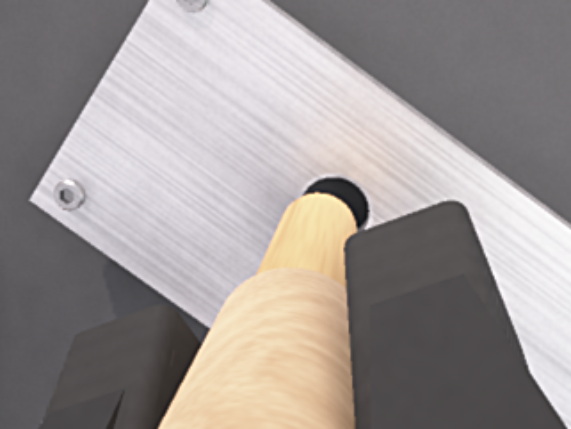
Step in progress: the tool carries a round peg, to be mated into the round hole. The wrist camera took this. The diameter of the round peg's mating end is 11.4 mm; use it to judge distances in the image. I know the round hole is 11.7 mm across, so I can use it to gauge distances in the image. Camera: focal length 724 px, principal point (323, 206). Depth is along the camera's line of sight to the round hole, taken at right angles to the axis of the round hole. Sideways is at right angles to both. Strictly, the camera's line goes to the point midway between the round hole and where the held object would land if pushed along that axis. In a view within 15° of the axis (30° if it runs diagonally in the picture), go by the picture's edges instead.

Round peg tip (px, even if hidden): (318, 229)
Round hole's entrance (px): (333, 212)
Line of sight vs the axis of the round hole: 17°
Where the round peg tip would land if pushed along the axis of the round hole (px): (326, 212)
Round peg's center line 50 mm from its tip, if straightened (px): (239, 397)

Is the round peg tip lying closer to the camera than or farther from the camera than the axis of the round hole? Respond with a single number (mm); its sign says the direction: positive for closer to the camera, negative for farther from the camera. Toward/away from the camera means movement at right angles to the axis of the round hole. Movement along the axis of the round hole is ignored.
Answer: -1

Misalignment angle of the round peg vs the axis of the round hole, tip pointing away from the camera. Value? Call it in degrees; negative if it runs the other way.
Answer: 4

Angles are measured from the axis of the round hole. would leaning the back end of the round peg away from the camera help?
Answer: yes

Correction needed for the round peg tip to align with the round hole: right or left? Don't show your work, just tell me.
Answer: Right

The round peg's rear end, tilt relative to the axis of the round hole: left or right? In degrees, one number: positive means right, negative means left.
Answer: 3

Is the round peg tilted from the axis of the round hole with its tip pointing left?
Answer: Yes
